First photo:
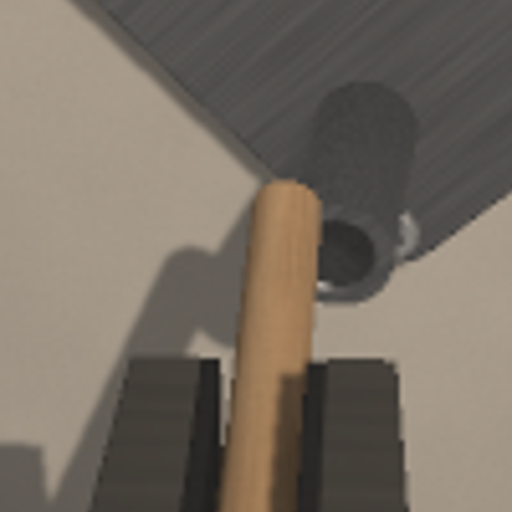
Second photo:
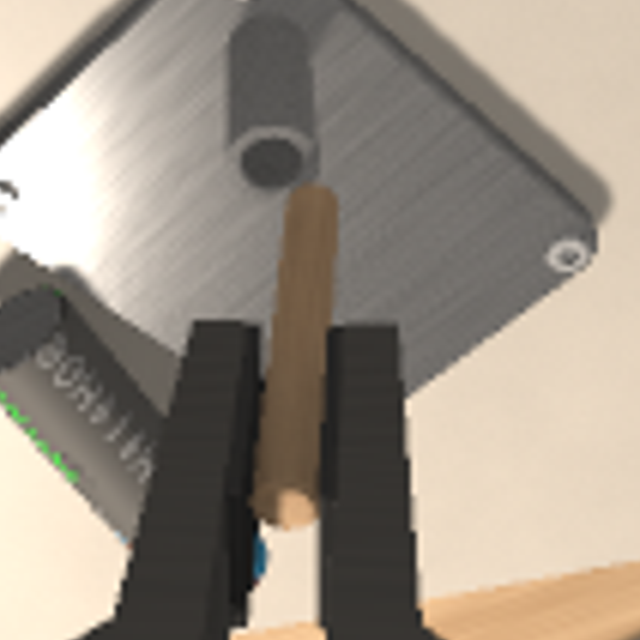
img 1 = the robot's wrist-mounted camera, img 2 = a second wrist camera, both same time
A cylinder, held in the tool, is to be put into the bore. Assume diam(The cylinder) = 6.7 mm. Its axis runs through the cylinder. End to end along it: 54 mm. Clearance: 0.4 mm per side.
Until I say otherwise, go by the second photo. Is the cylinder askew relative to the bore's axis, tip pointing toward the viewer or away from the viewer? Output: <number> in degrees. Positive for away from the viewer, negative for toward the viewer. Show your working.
If it were straight, the cylinder would be seen about 36° from end-on
It's seen about 33° from end-on
Its rear end leans 36 - 33 = 3° toward the viewer, so its tip points away from the viewer
So: 3
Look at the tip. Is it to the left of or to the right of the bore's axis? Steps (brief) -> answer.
Tip at (313, 202), bore at (272, 165)
Gap along the axis ≈ 0.4 mm
Pushed straight in, it lands at (312, 200)
Its miss has a component of 38.1 px to the right
Scale that way ≈ 8.09 px/mm
Offset = 38.1 / 8.09 = 4.7 mm
So: right
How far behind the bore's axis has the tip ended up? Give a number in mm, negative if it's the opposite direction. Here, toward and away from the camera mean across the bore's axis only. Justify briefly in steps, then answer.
The second photo: tip at (313, 202), bore at (272, 165)
The first photo: tip at (286, 205), bore at (336, 256)
Let g be the gap along the axis, d the offset away from the second photo's camera, and s the offset to the right in the second photo
s ≈ 4.7 mm
In the second photo it looks 4.8 mm out along the axis: 0.57 g + 0.82 d - 0.02 s = 4.8
In the first photo it looks -3.7 mm out along the axis: 0.53 g - 0.83 d + 0.17 s = -3.7
Solving: g = 0.4 mm, d = 5.7 mm
So: 5.7
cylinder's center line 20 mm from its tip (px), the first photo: (275, 329)
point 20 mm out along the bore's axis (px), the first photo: (310, 371)
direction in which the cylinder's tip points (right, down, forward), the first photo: [0.02, -0.57, 0.82]
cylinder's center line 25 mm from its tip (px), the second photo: (302, 325)
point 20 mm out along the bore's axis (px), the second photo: (276, 267)
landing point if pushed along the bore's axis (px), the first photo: (287, 203)
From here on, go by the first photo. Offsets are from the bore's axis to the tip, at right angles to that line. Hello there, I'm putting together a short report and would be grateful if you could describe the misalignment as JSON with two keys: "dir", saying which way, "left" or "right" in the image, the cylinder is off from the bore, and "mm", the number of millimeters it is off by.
{"dir": "left", "mm": 5.9}
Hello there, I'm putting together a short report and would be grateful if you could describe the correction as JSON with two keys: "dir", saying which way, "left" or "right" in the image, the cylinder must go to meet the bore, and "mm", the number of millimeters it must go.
{"dir": "right", "mm": 5.9}
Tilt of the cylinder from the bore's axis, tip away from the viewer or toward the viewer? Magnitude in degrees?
2° toward
